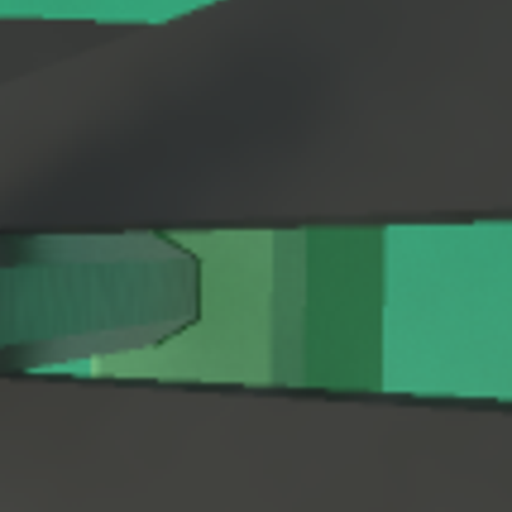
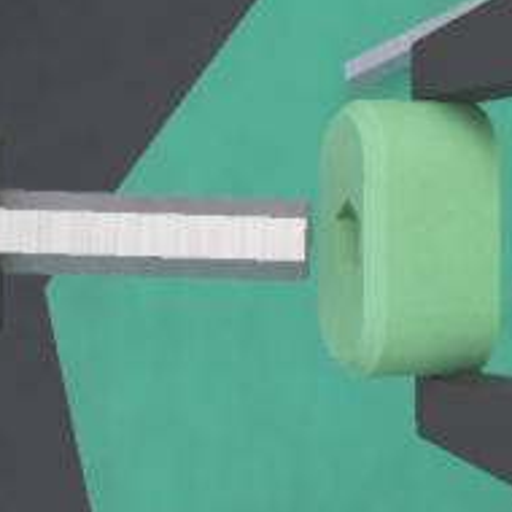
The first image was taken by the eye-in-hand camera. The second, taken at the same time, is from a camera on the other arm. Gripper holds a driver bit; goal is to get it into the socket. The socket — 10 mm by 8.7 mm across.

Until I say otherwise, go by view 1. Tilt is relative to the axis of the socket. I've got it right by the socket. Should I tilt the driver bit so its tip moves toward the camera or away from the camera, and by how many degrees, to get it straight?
Tip toward the camera, 18°
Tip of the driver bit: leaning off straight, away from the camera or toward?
Away
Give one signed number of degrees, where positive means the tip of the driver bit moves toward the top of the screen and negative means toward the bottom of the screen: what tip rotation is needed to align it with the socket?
-2
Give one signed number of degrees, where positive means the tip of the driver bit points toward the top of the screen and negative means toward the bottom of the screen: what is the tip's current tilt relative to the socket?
2
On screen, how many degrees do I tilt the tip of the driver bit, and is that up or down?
2°, down
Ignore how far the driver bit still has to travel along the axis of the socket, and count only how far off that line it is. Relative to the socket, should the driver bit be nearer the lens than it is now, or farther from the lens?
Farther
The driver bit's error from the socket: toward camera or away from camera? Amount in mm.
Toward camera, 1.6 mm.
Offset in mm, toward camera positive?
1.6 mm
